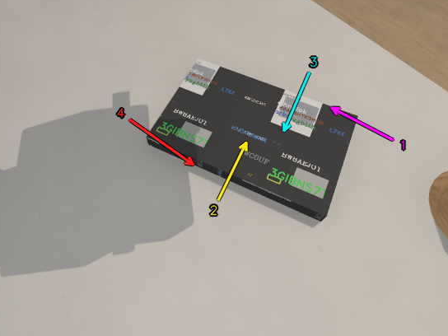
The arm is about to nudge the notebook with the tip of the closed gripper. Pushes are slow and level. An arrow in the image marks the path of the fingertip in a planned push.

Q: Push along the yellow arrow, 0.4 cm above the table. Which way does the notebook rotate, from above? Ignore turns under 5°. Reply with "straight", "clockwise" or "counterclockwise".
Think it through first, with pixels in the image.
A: The push goes from (218, 199) to (246, 142).
In the image, it goes mostly up.
The center of mass is at (252, 130).
The push's line passes through the center of mass.
Pushing up, through the center of mass, slides it with almost no turn.
Answer: straight
